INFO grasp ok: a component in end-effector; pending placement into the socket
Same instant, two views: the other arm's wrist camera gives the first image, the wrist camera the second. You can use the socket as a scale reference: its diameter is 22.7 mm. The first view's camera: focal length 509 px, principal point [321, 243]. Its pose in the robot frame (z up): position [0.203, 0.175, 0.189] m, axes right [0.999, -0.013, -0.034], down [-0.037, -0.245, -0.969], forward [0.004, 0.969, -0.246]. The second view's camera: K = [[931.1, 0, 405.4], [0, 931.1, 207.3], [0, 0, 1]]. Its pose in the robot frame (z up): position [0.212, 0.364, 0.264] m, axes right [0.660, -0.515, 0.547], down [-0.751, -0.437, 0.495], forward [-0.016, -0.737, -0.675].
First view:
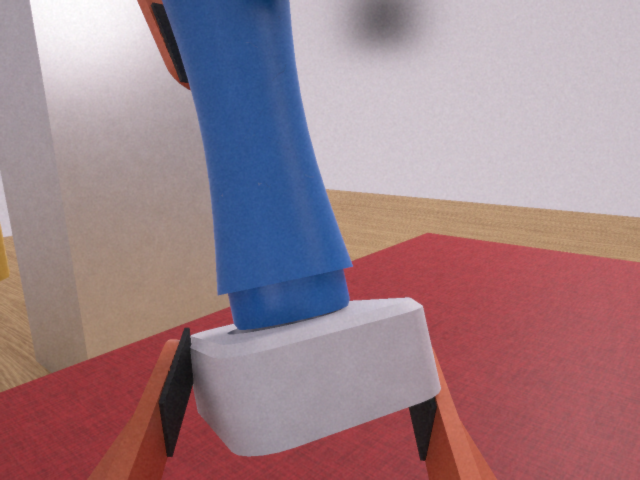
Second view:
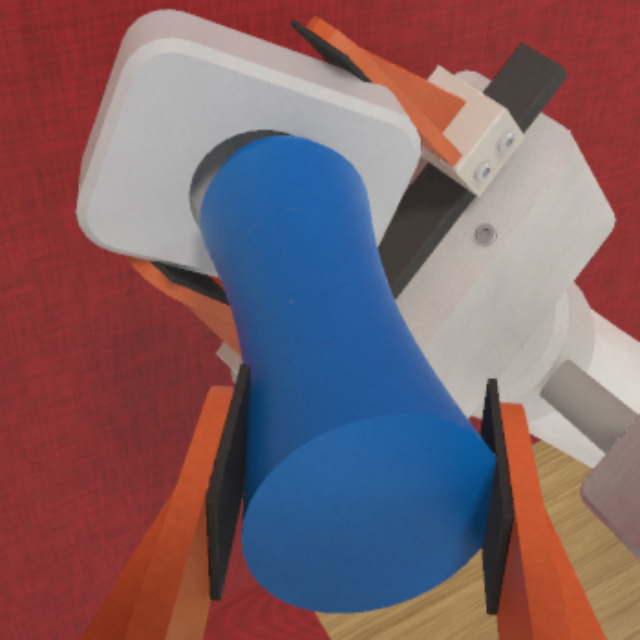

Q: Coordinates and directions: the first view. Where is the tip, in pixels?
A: [293, 316]
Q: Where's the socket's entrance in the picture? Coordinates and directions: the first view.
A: [285, 320]
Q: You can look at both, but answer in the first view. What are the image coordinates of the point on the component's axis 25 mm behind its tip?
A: [266, 188]
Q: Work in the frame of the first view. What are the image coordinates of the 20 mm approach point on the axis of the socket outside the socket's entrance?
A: [264, 219]
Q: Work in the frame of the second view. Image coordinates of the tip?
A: [280, 196]
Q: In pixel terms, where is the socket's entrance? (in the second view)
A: [261, 195]
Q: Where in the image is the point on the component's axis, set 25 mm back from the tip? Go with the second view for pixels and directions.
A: [305, 279]
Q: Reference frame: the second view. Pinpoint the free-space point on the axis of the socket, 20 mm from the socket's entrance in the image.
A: [278, 259]
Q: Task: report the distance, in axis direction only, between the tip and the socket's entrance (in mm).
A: 1 mm
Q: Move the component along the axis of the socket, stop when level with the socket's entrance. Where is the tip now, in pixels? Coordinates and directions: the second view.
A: [279, 195]
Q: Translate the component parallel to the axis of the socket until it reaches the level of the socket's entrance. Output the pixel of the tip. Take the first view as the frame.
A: [294, 319]
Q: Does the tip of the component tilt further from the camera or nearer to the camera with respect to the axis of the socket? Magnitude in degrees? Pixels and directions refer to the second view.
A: 0.0°
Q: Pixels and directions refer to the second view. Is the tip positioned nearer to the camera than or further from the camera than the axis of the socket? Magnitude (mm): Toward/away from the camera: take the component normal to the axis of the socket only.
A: Further, 1 mm
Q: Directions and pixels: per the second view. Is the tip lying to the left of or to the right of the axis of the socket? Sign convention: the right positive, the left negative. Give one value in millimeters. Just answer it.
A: 3
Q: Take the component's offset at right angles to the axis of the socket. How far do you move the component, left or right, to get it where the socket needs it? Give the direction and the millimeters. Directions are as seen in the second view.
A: 3 mm left
